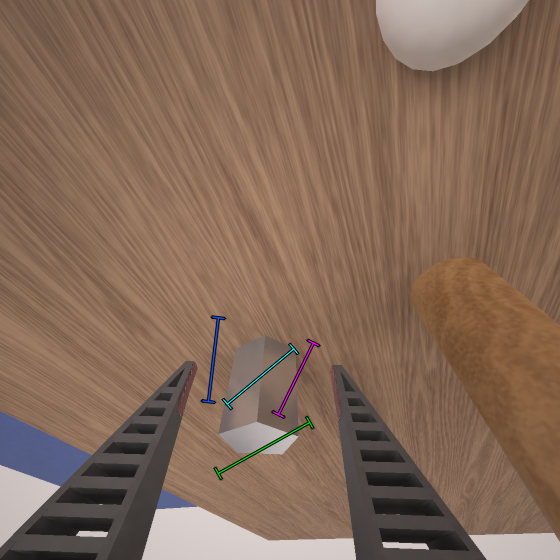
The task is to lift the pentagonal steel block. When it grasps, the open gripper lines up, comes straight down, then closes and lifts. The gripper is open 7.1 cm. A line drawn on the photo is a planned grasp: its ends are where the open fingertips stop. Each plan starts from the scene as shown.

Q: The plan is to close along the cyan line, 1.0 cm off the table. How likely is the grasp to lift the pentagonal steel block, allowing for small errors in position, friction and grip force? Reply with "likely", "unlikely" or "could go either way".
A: likely

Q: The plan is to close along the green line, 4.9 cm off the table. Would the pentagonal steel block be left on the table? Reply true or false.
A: true

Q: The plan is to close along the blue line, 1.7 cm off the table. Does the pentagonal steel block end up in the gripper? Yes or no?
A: No
